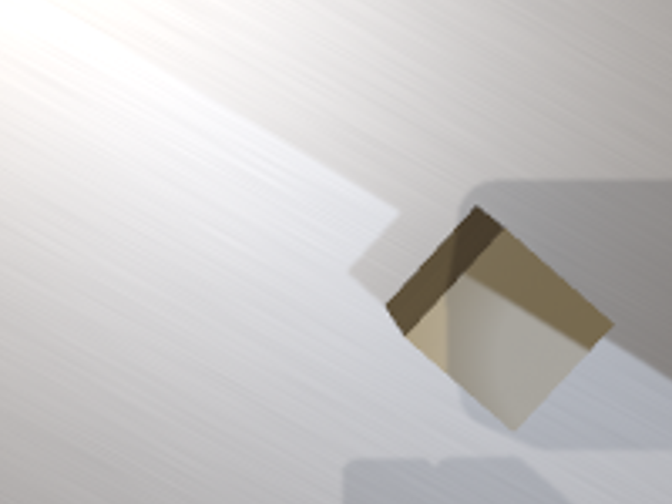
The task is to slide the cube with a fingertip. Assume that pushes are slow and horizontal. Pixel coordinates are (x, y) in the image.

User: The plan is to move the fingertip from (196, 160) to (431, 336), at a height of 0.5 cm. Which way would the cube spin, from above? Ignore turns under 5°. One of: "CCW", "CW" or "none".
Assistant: CCW
